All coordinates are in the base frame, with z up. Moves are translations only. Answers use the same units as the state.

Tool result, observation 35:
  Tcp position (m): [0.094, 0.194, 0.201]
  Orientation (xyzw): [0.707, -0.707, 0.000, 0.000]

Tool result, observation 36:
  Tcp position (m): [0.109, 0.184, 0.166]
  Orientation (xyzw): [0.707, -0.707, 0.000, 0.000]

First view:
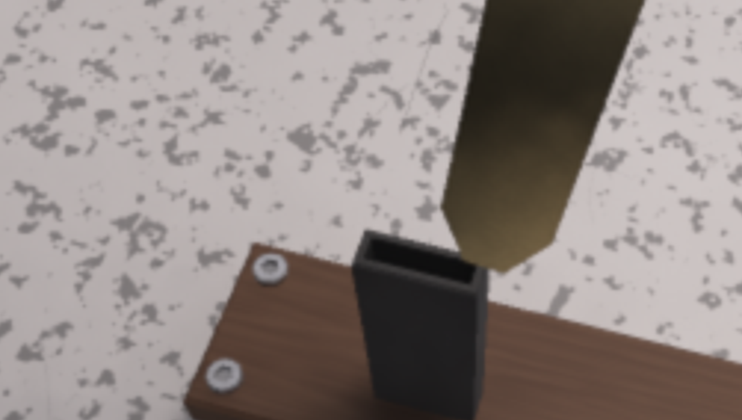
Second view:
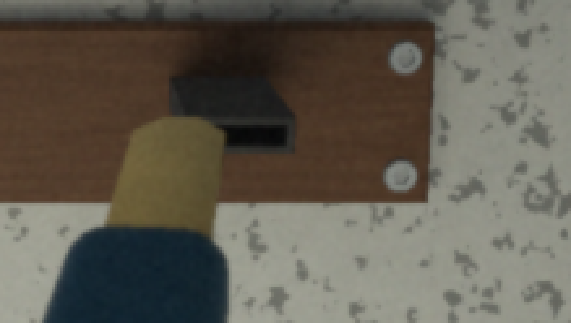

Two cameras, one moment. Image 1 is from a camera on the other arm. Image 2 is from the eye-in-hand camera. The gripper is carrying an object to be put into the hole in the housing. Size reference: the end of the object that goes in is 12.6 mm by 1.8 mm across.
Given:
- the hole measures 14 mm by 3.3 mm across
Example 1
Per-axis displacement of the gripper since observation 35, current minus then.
[0.015, -0.010, -0.035]
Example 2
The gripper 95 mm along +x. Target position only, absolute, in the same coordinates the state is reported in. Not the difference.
[0.204, 0.184, 0.166]
